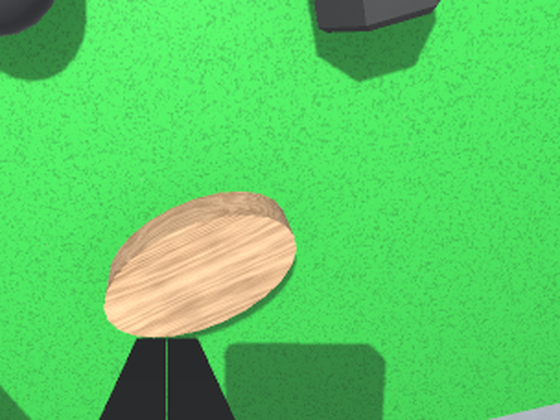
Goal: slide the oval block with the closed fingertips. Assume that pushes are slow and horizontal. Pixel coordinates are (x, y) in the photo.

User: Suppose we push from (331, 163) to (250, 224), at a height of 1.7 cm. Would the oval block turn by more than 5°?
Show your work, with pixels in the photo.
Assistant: In the photo, it goes mostly left.
The center of mass is at (196, 264).
The push's line passes through the center of mass.
Pushing left, through the center of mass, slides it with almost no turn.
Answer: No.
